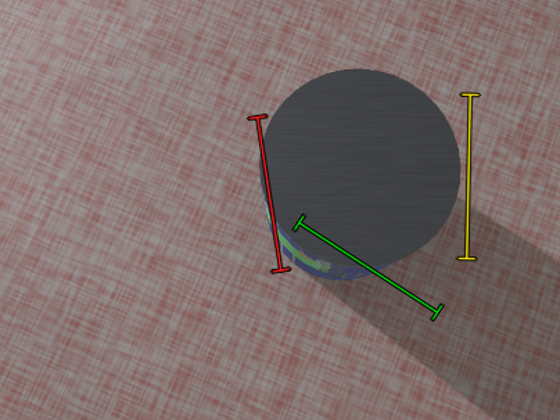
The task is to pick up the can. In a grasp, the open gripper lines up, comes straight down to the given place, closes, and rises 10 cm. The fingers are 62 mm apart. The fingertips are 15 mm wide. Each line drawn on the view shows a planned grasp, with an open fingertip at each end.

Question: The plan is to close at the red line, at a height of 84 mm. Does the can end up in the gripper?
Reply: No.
